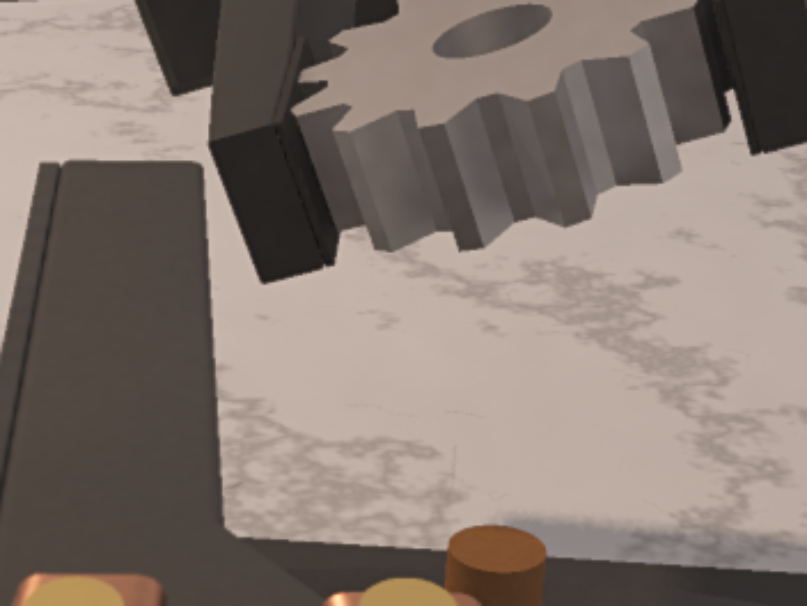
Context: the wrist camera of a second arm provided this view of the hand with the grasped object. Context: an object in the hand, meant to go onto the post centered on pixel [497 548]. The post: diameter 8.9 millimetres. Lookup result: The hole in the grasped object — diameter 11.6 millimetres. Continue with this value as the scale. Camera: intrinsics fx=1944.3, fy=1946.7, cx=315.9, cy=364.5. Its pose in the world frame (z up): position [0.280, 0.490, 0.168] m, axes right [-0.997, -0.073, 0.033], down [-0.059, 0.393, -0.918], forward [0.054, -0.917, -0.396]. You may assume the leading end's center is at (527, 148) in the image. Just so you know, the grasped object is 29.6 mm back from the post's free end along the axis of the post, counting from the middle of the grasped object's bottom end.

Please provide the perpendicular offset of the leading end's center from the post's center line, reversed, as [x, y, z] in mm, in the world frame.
[1.1, 25.5, 0.0]
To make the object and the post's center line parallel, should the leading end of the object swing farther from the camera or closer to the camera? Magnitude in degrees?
7° closer
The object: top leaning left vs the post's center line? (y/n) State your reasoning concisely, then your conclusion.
Leading end at (527, 148)
10 mm back along its center line: (498, 52)
If it were straight, that would be at (535, 45)
The difference has a component of 36.2 px left
At about 10.73 px/mm, that's 36.2 / 10.73 = 3.4 mm
Its top leans asin(3.4 / 10) = 20° that way, so its leading end points right
So: yes
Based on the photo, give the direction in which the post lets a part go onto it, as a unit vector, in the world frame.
[0.00, 0.00, -1.00]
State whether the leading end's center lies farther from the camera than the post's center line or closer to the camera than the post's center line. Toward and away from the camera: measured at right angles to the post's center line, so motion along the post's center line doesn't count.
farther
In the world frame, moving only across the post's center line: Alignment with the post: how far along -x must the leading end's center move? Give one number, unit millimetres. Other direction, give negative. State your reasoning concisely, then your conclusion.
Move right ≈ 0.1 mm, along [-1.00, 0.05, 0.00]
Move farther from the camera ≈ -25.5 mm, along [-0.05, -1.00, 0.00]
x: 0.1 × -1.0 + -25.5 × -0.05 = 1.2 mm
So: -1.2
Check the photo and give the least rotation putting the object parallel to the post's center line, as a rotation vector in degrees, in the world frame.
[6, -20, 0]
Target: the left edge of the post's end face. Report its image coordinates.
(448, 543)
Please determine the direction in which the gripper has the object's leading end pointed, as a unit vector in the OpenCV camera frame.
[0.32, 0.84, 0.44]
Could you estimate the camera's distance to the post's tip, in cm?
17.6 cm
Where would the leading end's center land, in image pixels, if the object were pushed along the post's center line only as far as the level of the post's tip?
(505, 428)
